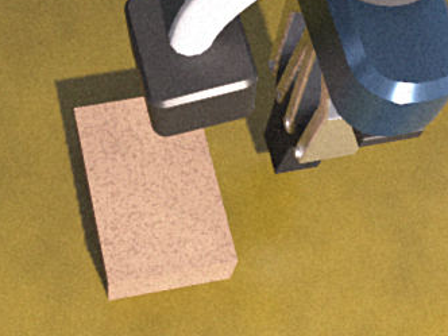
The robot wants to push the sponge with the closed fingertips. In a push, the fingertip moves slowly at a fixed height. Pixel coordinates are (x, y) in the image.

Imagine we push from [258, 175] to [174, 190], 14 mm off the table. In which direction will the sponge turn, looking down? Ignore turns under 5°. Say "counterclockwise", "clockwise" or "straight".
straight
